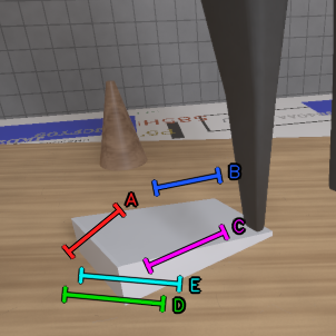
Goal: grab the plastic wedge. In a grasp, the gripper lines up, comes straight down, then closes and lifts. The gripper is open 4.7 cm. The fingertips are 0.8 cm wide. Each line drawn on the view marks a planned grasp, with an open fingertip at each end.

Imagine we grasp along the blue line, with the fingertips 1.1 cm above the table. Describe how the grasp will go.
The fingers miss it, and close on air.
